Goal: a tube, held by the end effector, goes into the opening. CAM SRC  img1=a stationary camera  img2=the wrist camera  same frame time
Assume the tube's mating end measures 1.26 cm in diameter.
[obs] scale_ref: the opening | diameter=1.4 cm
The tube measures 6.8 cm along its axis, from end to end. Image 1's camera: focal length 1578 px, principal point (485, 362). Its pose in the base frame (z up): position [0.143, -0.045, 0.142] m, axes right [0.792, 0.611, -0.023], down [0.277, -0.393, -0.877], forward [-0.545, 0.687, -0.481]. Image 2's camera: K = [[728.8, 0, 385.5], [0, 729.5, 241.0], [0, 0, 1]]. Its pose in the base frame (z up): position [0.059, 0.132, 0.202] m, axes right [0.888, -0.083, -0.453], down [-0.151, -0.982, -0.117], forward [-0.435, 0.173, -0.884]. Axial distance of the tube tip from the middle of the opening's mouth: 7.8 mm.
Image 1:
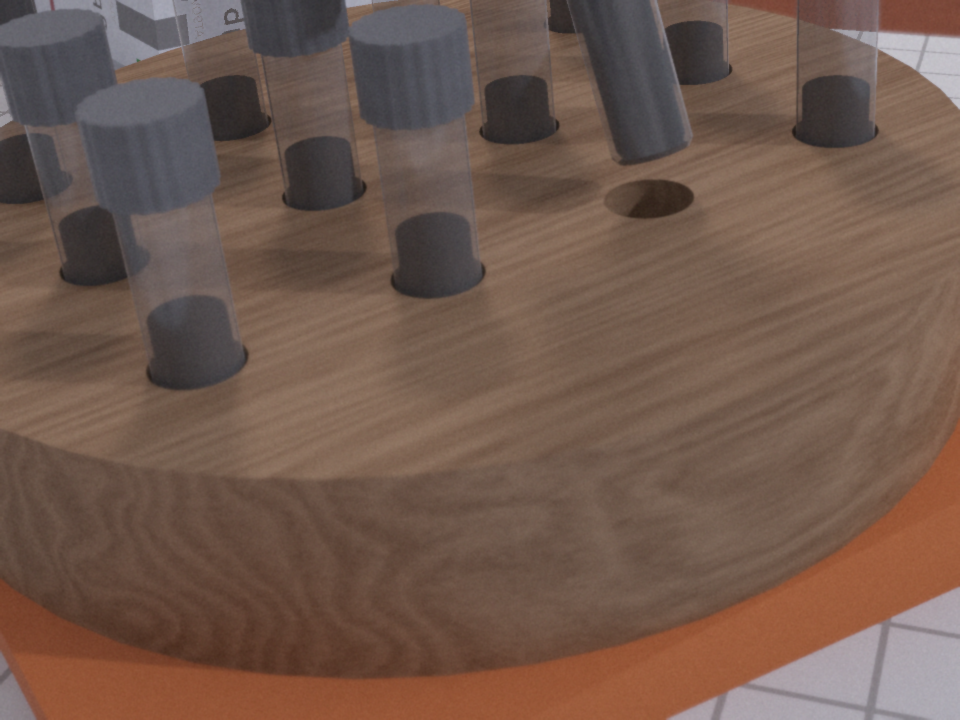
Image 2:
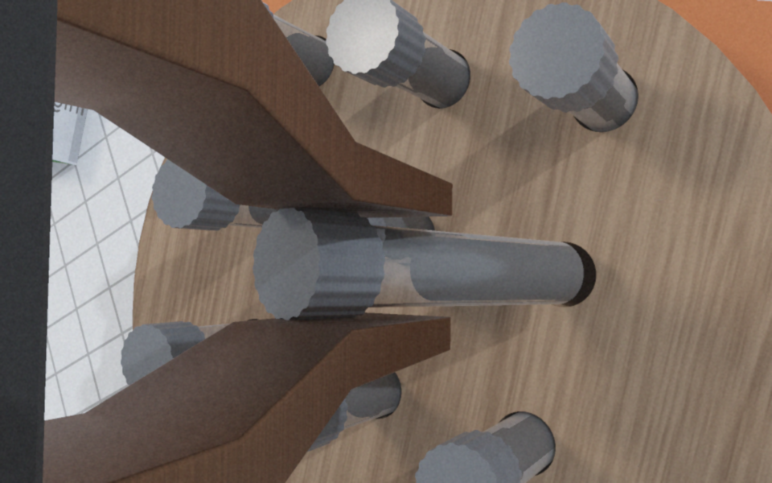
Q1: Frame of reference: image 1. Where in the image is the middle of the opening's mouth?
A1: (648, 198)

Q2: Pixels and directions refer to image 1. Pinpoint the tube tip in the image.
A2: (653, 153)

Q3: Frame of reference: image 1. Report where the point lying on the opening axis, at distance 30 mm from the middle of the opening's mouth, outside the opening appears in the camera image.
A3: (640, 10)

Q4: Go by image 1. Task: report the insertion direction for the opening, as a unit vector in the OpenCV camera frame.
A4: [0.09, 0.85, 0.52]

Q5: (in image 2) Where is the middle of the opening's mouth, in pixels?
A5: (563, 274)

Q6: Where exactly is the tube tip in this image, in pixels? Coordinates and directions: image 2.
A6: (558, 273)

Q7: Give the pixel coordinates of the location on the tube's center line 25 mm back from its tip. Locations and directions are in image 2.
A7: (480, 270)

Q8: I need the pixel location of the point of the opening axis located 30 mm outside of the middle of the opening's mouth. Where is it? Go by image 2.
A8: (519, 274)

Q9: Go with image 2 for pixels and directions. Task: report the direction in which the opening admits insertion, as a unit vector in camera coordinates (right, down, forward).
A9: [0.47, 0.04, 0.88]

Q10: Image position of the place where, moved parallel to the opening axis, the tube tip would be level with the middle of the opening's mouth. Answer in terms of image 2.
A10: (568, 272)

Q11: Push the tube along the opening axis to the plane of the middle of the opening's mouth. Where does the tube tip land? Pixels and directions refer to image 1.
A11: (655, 199)

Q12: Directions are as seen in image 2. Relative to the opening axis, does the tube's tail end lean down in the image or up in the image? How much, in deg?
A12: 1 deg up

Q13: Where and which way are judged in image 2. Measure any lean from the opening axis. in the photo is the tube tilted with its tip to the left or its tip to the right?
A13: right

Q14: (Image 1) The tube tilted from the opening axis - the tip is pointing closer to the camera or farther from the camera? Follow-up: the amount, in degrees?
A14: 13 deg closer

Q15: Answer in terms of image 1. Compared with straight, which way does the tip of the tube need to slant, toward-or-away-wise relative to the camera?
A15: Away from the camera
